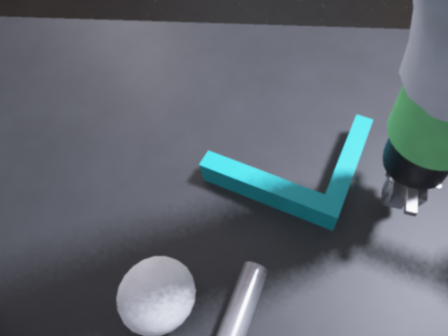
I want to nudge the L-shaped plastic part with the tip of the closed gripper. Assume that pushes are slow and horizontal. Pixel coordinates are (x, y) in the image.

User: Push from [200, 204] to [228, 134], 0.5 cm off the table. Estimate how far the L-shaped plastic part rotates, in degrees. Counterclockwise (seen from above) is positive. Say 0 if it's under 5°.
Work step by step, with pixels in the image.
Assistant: In the image, it goes mostly up.
The center of mass is at [304, 177]. Projected to the push's height, it's at [303, 182].
The push's line passes left of the center of mass.
Pushing up, left of the center of mass, turns it clockwise.
Answer: -32
